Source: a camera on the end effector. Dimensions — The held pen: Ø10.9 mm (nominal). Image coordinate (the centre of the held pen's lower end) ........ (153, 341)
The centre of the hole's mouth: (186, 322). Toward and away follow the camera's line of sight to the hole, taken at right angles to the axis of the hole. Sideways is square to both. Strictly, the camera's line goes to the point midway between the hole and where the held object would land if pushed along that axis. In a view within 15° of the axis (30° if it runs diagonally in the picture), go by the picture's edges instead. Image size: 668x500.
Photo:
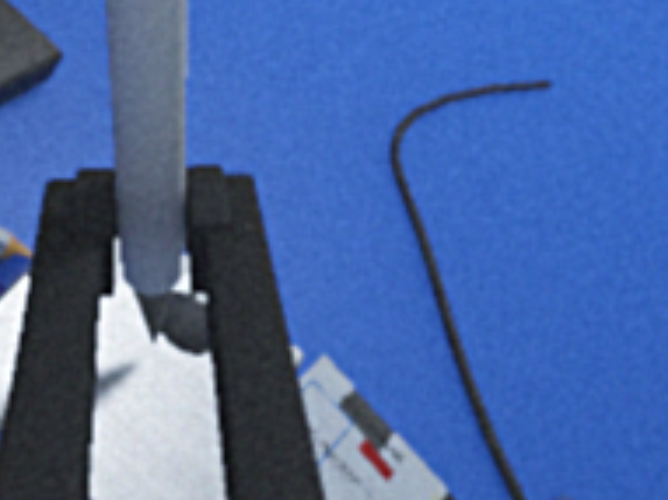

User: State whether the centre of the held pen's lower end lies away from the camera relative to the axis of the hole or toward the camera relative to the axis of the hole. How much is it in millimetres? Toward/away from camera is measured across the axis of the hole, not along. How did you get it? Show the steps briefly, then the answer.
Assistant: Bottom at (153, 341), hole at (186, 322)
Gap along the axis ≈ 3.5 mm
Pushed straight in, it lands at (145, 351)
Its miss has a component of 49.8 px toward the camera
Scale that way ≈ 3.84 px/mm
Offset = 49.8 / 3.84 = 13.0 mm
So: Toward, 13.0 mm
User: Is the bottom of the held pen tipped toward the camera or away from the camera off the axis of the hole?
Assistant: Away
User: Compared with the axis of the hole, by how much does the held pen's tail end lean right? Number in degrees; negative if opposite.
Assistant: -22
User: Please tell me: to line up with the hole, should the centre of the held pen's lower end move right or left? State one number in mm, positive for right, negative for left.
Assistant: 2.3
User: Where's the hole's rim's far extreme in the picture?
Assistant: (203, 302)
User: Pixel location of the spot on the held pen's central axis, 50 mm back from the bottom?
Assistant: (149, 154)
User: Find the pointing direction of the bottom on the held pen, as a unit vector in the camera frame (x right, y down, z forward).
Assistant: [-0.03, 0.75, 0.66]
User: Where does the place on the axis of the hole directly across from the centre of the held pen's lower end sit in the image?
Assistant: (195, 312)
